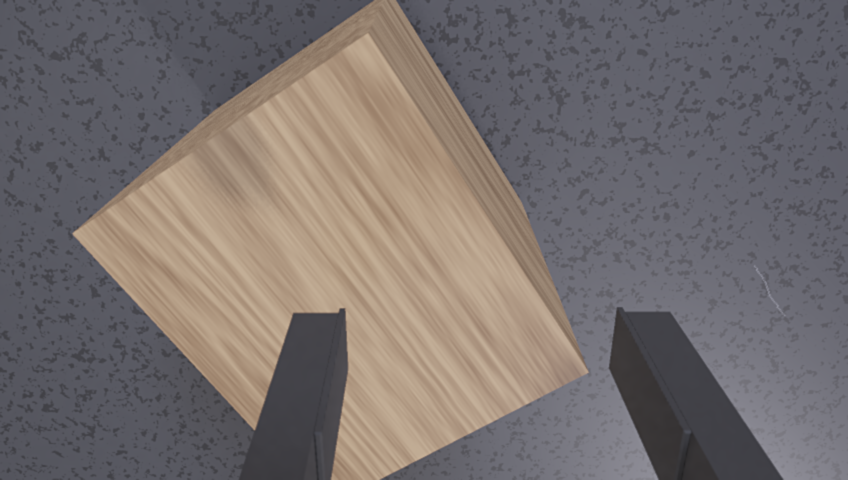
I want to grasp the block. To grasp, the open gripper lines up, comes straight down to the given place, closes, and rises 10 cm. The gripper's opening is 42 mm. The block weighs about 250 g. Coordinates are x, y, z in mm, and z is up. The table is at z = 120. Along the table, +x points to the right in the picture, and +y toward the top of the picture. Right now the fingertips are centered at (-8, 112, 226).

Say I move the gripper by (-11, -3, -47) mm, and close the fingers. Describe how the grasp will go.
A finger hits the block on the way in.
